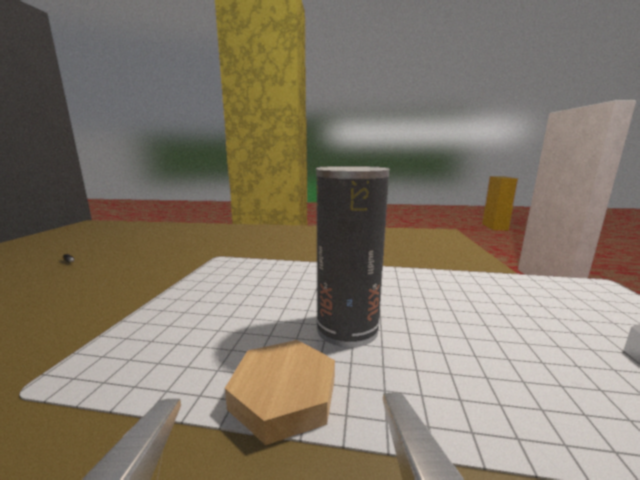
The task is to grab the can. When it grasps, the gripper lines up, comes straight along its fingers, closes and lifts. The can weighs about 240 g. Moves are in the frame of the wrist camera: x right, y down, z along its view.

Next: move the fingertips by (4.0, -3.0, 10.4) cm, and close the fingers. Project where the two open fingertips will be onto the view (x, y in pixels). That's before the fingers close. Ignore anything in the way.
(307, 279) and (409, 278)

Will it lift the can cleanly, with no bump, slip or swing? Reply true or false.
false

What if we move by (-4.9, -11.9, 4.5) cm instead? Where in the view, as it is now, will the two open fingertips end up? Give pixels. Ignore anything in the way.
(124, 117) and (268, 118)
